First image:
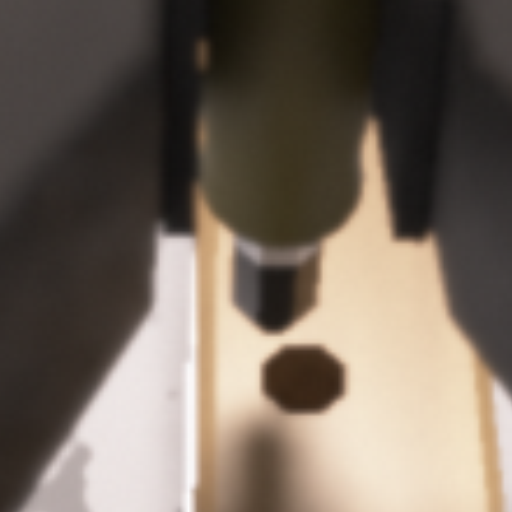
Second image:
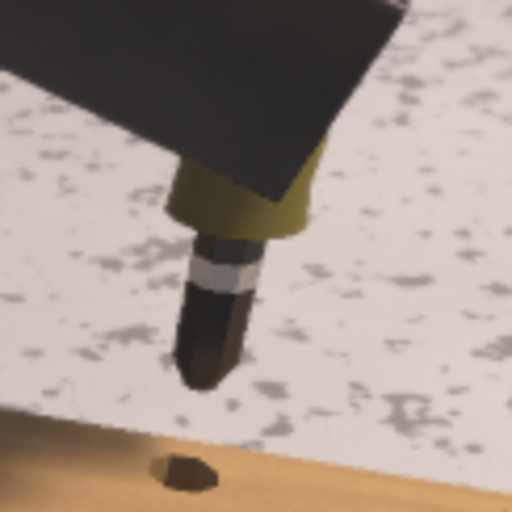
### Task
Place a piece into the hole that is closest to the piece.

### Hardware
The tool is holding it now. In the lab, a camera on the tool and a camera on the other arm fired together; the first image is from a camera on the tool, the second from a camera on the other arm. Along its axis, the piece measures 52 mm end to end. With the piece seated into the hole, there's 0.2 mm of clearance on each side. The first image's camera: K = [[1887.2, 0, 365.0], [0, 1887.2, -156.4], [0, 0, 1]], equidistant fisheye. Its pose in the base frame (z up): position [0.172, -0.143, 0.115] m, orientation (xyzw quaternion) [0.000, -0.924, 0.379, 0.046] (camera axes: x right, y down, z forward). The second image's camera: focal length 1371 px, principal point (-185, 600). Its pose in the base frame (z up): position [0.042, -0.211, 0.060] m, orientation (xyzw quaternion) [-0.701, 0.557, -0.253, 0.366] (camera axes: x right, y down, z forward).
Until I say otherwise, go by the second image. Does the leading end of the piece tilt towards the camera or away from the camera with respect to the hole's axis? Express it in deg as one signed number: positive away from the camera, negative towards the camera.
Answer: 0
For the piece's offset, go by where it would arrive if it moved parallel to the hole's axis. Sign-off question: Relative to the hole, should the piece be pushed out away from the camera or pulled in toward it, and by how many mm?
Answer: In toward the camera, 2.7 mm
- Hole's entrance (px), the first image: (303, 378)
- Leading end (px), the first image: (272, 317)
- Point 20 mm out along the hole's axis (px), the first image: (320, 217)
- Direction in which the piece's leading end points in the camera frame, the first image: [-0.07, 0.75, 0.66]
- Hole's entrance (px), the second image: (183, 473)
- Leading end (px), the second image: (199, 384)
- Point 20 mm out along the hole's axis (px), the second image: (230, 287)
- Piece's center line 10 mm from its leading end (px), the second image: (219, 288)
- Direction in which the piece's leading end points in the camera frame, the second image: [-0.02, 0.79, 0.61]
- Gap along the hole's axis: 8.5 mm
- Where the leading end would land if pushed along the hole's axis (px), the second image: (180, 458)
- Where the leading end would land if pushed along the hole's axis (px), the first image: (267, 381)
